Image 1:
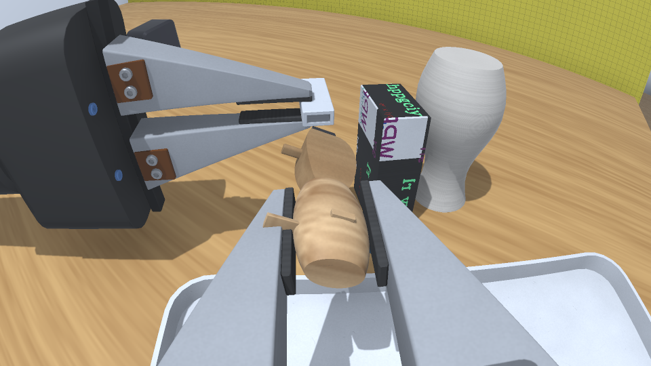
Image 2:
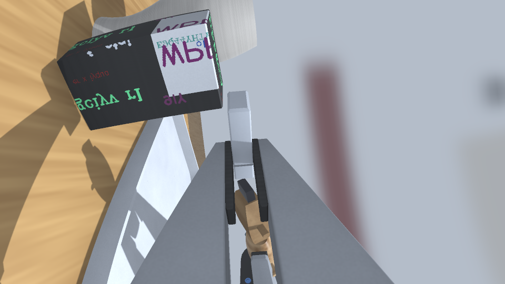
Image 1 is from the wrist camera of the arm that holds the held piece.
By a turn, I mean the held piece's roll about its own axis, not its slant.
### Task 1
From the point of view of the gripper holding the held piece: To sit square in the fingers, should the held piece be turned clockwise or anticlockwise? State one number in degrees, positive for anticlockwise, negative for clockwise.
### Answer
26.7

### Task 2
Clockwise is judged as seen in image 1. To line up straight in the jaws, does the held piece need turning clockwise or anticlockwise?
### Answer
anticlockwise

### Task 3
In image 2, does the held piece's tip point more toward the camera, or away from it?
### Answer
toward
